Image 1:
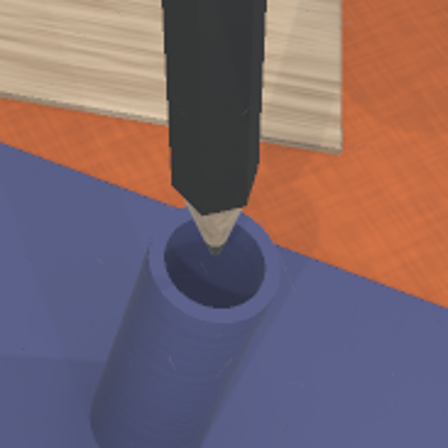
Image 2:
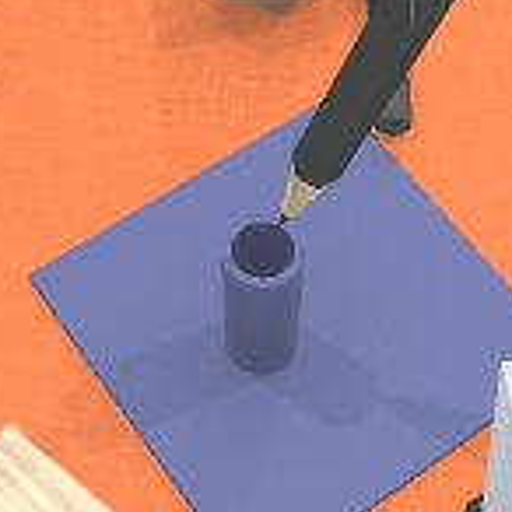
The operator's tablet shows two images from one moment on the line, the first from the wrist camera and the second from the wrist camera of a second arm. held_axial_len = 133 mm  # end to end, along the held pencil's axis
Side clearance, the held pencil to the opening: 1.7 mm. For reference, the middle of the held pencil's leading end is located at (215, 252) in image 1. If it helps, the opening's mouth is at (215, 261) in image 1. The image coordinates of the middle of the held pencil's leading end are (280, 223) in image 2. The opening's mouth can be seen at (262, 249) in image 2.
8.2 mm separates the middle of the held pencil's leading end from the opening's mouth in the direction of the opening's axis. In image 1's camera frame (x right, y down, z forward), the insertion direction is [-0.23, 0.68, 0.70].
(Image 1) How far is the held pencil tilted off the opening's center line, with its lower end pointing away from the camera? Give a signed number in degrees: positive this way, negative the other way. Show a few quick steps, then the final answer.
Lower end at (215, 252)
50 mm back along its center line: (215, 70)
If it were straight, that would be at (315, 14)
The difference has a component of 80.2 px towards the camera
At about 7.06 px/mm, that's 80.2 / 7.06 = 11.4 mm
Its back end leans asin(11.4 / 50) = 13° that way, so its lower end points away from the camera
So: 13
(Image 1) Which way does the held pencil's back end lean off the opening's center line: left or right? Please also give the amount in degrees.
Left, 9°
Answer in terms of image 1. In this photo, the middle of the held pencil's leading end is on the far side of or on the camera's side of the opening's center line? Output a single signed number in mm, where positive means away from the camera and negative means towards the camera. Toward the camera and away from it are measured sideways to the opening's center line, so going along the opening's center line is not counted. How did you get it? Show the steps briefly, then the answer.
Image 1: lower end at (215, 252), opening at (215, 261)
Image 2: lower end at (280, 223), opening at (262, 249)
Let g be the gap along the axis, d the offset away from image 1's camera, and s the offset to the right in image 1
s ≈ -0.4 mm
In image 1 it looks 1.1 mm out along the axis: 0.55 g + 0.84 d = 1.1
In image 2 it looks 5.6 mm out along the axis: 0.49 g - 0.47 d + 0.74 s = 5.6
Solving: g = 8.2 mm, d = -4.0 mm
So: -4.0
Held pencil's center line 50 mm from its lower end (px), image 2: (360, 92)
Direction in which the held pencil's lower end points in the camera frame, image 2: [-0.29, 0.45, 0.85]
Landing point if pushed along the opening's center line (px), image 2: (279, 242)
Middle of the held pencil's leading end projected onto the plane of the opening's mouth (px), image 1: (201, 284)
